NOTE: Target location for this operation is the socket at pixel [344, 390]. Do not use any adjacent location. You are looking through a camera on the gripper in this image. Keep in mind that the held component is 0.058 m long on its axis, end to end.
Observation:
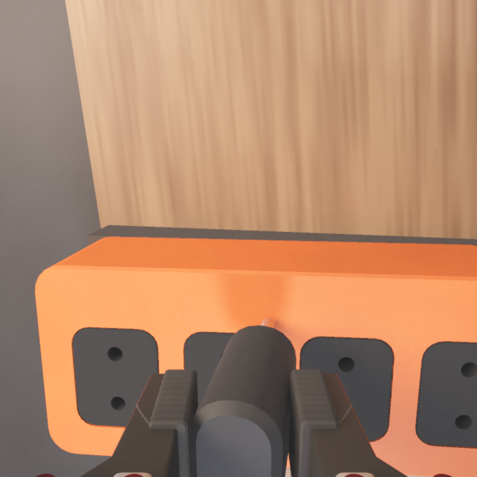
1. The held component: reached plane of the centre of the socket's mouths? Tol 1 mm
Yes
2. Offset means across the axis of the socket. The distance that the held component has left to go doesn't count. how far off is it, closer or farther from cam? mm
closer, 16.8 mm
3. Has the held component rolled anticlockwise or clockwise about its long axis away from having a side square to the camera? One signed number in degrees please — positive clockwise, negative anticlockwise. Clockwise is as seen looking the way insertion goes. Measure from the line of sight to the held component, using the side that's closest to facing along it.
-13
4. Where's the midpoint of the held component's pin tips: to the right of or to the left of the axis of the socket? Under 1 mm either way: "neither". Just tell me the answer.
Left
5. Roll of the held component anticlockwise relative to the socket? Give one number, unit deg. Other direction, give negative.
0
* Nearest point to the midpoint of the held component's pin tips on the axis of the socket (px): (345, 391)
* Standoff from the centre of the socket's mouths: 0.8 mm
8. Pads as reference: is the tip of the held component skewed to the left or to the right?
Right
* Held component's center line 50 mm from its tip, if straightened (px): (260, 443)
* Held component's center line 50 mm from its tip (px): (240, 450)
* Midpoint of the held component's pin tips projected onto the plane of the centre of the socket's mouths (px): (268, 348)
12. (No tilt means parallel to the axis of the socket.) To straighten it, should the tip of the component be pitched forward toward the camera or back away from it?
The tip should be pitched back away from the camera.
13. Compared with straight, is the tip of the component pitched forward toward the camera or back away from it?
The tip is pitched forward toward the camera.
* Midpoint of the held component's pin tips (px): (268, 349)
